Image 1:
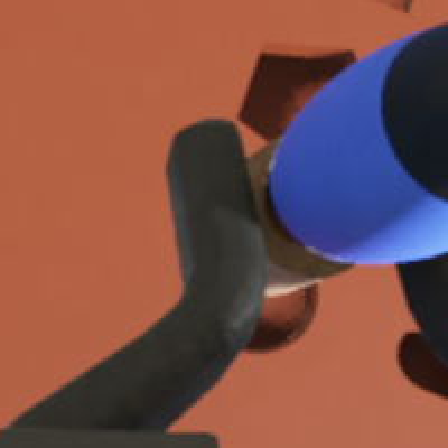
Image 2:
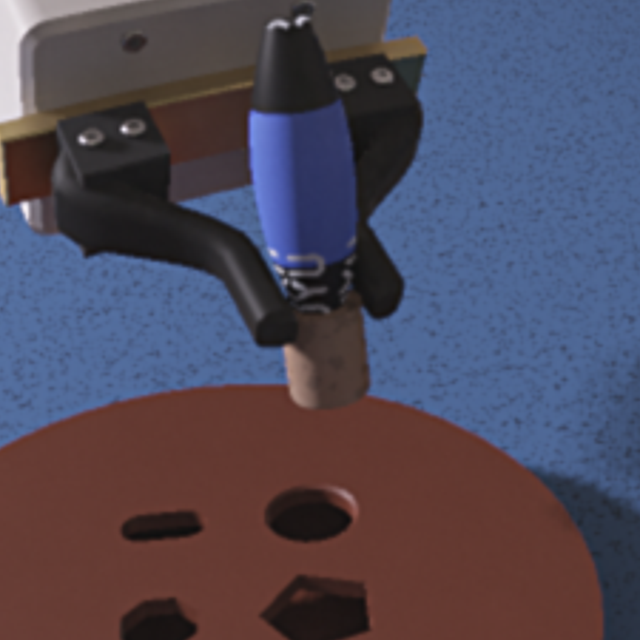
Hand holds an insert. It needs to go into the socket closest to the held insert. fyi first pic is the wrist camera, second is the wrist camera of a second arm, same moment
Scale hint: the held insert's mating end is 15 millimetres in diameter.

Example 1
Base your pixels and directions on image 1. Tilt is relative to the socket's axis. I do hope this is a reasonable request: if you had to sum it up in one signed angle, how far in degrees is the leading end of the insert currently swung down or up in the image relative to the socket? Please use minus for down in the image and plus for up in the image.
+6.0°
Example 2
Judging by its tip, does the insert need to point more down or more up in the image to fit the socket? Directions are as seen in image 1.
down
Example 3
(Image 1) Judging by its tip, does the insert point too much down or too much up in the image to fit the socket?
up
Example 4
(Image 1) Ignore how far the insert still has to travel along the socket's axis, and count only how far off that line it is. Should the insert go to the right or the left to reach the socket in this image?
The right
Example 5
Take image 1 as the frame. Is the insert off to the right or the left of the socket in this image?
The left
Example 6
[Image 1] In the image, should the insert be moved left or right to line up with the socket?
Right
